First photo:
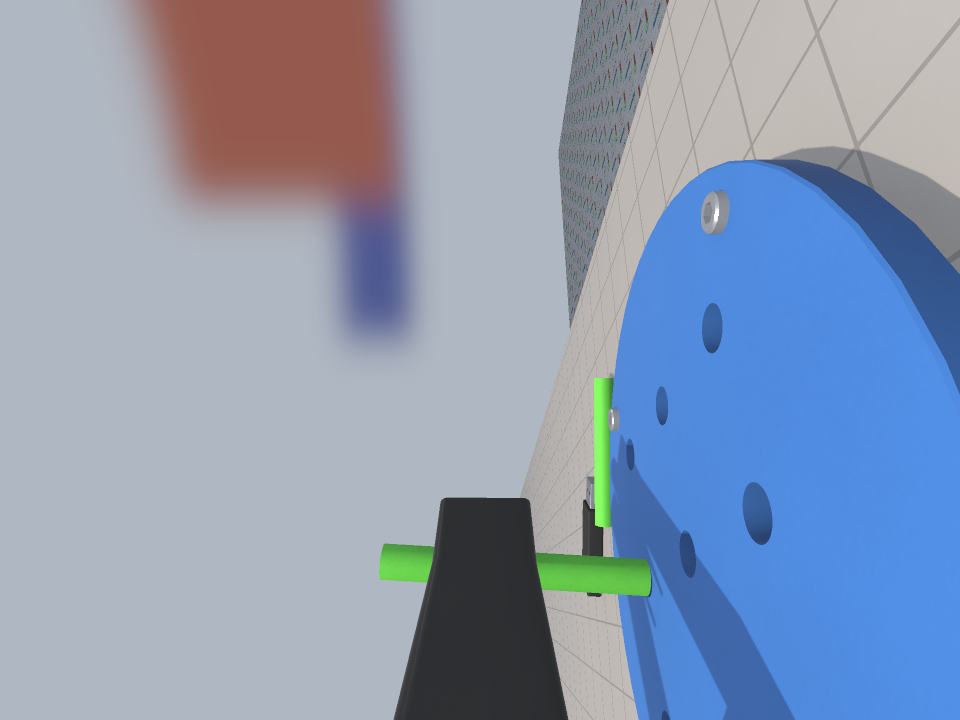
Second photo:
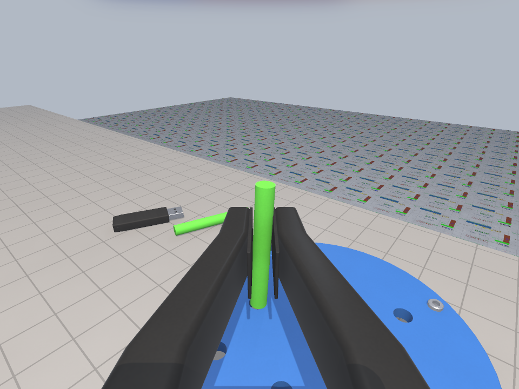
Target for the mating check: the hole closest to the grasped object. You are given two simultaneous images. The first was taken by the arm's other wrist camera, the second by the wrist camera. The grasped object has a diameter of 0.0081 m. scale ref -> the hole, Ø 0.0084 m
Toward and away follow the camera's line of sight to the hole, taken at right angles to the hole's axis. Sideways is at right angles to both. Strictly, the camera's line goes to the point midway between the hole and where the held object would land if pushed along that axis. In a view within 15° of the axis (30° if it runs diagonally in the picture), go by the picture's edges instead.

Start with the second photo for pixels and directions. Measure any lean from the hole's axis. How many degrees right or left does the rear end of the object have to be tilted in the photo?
3° left.

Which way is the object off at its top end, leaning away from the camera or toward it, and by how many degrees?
Away from the camera, 2°

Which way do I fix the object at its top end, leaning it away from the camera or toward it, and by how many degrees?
Toward the camera, 2°

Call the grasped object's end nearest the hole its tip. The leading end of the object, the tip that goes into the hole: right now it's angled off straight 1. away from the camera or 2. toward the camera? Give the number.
2
